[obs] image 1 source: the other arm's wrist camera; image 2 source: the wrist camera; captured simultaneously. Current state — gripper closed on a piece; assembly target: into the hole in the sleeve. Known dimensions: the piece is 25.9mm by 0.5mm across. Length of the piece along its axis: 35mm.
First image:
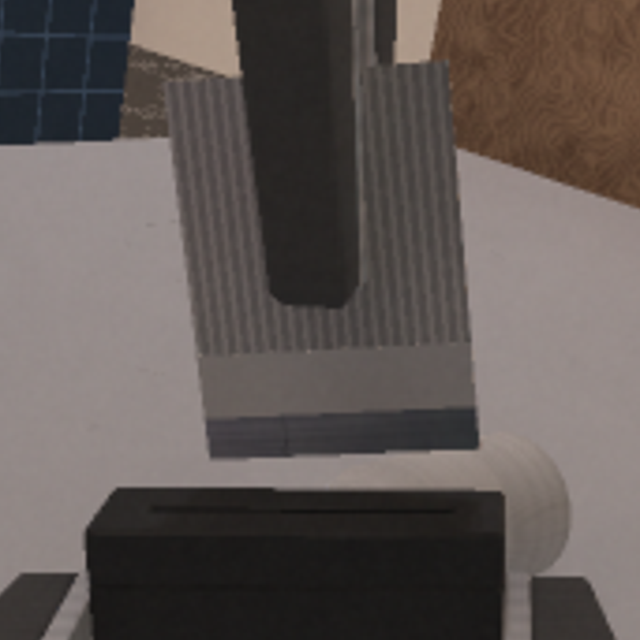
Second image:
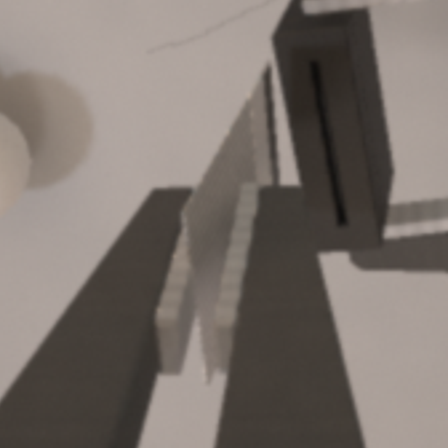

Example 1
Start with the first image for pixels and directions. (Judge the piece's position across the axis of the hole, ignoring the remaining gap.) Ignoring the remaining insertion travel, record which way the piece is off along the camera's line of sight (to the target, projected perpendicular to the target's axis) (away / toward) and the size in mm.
Away, 6.4 mm

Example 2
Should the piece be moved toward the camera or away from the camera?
toward the camera

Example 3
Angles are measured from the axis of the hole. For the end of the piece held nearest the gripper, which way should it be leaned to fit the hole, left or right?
right

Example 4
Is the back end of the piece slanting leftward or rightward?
It slants leftward.

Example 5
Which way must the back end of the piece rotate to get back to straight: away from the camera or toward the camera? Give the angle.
Toward the camera, 6°

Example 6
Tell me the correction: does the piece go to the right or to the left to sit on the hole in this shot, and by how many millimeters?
To the left, 3.9 millimeters

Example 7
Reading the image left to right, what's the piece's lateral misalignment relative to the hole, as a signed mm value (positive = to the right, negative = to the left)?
+3.9 mm

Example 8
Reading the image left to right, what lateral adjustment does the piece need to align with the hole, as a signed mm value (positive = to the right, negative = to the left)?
-3.9 mm
